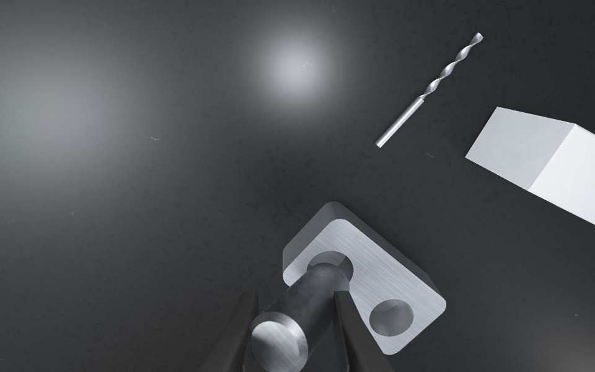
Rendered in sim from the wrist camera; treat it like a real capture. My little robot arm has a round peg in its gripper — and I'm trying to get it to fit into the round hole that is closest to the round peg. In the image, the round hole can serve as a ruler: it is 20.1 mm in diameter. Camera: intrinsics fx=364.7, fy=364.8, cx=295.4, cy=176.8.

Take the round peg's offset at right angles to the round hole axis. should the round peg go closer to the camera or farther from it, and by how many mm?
closer to the camera, 3.1 mm

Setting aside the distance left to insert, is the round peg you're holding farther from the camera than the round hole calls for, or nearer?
Farther

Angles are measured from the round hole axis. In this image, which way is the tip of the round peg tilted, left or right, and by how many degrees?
Right, 20.6 degrees

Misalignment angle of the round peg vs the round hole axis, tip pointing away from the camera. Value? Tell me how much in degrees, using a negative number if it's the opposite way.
18.1
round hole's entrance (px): [330, 271]
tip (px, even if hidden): [328, 283]
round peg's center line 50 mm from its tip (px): [278, 342]
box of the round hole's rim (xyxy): [306, 250, 353, 292]
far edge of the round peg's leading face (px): [330, 301]
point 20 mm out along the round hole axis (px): [336, 301]
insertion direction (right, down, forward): [-0.03, -0.31, 0.95]
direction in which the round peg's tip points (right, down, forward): [0.37, -0.08, 0.92]
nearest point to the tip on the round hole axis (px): [331, 276]
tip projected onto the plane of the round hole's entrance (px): [327, 278]
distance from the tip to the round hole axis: 3.5 mm
